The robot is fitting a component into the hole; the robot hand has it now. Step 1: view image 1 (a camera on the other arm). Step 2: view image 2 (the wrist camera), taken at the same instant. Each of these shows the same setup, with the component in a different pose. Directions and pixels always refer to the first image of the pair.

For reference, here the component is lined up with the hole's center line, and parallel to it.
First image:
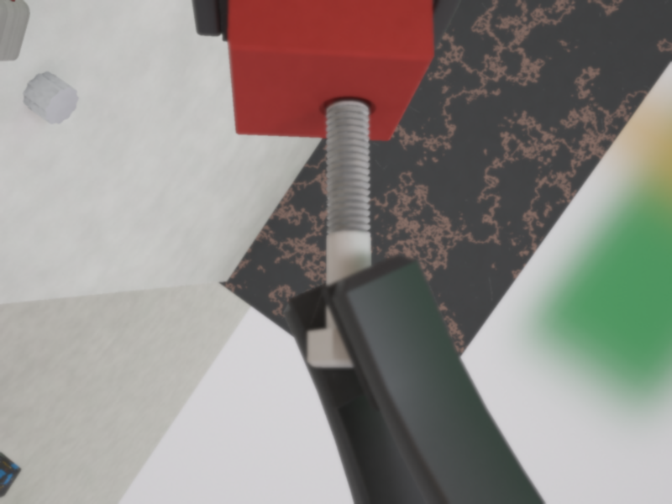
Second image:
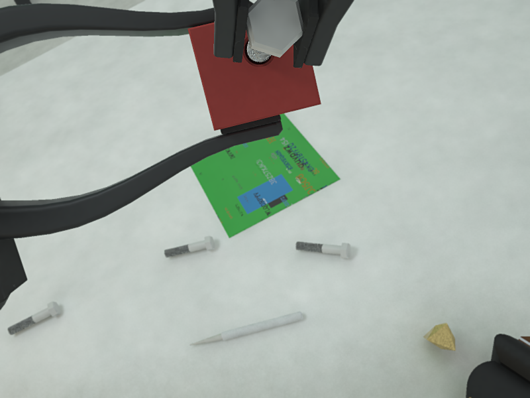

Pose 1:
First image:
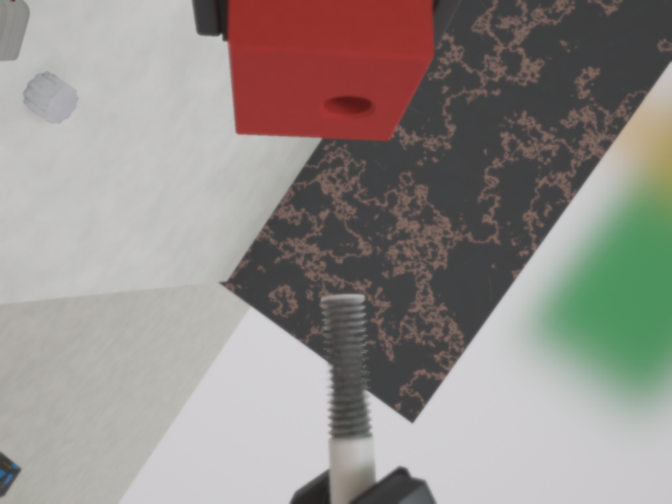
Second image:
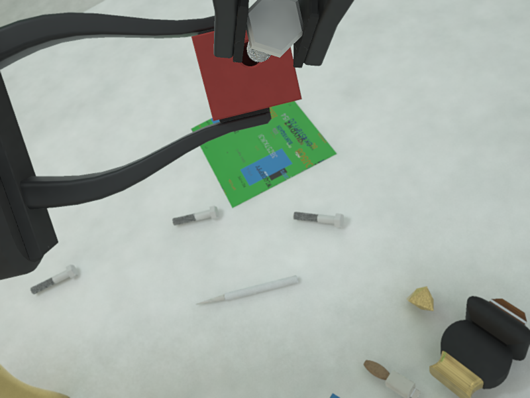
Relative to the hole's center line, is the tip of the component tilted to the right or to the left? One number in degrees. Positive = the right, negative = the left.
-3

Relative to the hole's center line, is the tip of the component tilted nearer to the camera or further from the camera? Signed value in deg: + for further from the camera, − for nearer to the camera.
-2

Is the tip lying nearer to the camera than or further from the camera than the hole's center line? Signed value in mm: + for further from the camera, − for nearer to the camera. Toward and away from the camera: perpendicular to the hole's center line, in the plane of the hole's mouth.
1

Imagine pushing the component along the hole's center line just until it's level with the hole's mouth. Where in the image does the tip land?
[341, 110]

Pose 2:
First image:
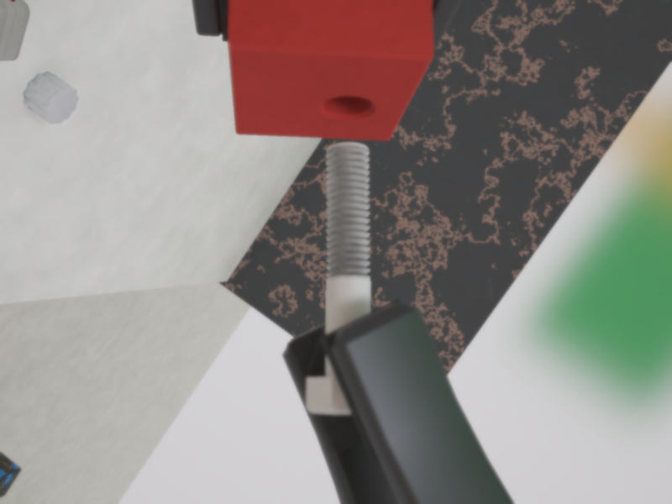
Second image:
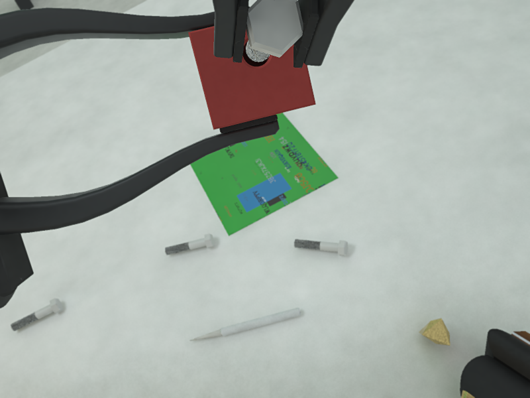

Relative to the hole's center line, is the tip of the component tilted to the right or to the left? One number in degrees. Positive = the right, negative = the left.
0

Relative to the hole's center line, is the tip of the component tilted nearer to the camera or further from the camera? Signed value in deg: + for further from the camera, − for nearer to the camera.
0

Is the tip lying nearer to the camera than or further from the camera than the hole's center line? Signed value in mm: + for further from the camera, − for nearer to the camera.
0

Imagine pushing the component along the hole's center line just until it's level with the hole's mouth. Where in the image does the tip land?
[347, 108]

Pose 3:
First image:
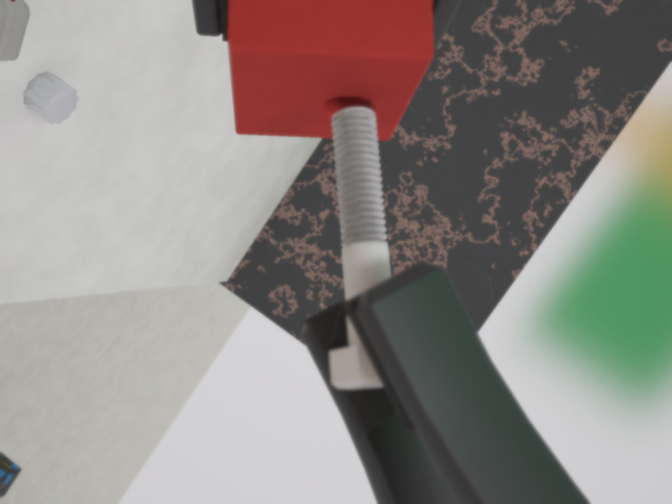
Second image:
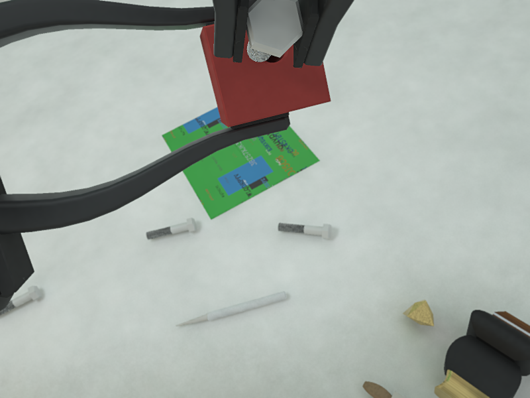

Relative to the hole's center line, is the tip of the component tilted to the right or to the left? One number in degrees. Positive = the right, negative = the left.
-4

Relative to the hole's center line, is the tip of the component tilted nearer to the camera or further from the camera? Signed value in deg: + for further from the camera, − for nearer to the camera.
3

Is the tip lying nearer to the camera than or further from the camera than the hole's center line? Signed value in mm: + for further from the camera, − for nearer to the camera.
-5

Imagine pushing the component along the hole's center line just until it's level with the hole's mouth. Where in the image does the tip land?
[353, 97]

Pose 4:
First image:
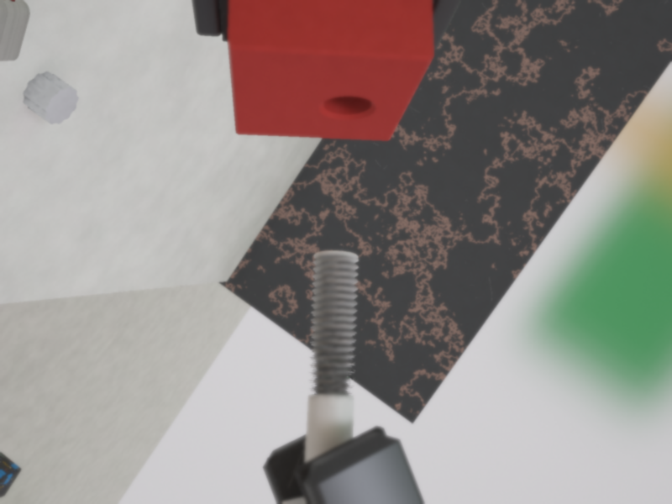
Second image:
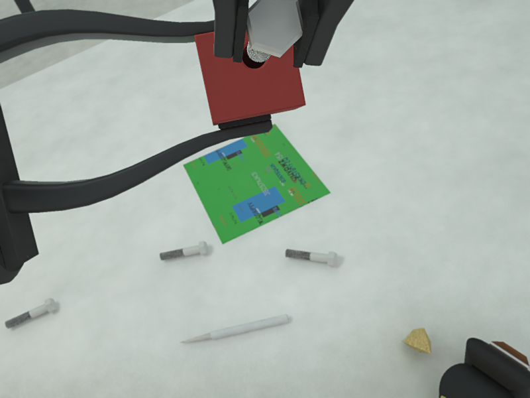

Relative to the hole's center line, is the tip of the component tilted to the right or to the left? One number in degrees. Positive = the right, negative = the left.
2

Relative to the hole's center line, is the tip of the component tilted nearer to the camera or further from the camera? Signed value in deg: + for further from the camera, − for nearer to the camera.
1

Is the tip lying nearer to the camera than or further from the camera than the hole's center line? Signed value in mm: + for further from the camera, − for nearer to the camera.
-1

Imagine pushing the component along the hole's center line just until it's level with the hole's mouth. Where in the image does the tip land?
[335, 106]
